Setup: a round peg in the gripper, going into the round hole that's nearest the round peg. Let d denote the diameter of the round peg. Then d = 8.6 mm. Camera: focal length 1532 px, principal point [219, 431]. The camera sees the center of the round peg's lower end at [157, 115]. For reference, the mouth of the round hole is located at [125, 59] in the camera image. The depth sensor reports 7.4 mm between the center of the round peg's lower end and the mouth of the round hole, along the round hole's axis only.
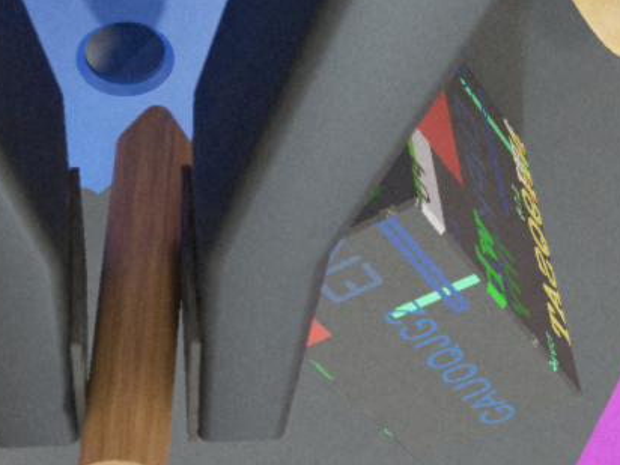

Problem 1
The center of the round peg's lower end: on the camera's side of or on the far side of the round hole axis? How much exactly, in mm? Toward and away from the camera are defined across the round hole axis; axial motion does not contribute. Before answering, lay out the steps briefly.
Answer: Leading end at [157, 115], round hole at [125, 59]
Gap along the axis ≈ 7.4 mm
Pushed straight in, it lands at [155, 69]
Its miss has a component of 10.9 px away from the camera
Scale that way ≈ 6.71 px/mm
Offset = 10.9 / 6.71 = 1.6 mm
Answer: Far side, 1.6 mm
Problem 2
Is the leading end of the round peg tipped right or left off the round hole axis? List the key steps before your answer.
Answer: Leading end at [157, 115]
30 mm back along its center line: [136, 332]
If it were straight, that would be at [167, 323]
The difference has a component of 31.6 px left
At about 9.87 px/mm, that's 31.6 / 9.87 = 3.2 mm
Its rear end leans asin(3.2 / 30) = 6° that way, so its leading end points right
Answer: Right
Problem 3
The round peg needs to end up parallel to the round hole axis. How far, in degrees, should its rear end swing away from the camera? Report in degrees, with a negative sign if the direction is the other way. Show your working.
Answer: If it were straight, the round peg would be seen about 44° from end-on
It's seen about 47° from end-on
Its rear end leans 47 - 44 = 3° away from the camera, so its leading end points towards the camera
Answer: -3
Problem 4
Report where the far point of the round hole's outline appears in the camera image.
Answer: [126, 90]
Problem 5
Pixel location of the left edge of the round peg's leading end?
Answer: [143, 114]
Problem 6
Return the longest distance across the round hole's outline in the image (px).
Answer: 82 px
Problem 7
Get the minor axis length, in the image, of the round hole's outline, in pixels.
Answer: 63 px
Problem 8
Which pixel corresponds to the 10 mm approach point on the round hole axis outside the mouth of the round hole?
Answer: [127, 121]
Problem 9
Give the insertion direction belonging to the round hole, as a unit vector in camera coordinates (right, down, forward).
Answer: [-0.06, -0.82, 0.57]
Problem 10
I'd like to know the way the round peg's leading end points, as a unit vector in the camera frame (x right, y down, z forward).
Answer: [0.05, -0.85, 0.53]
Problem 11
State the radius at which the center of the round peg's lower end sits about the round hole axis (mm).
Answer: 3.8 mm
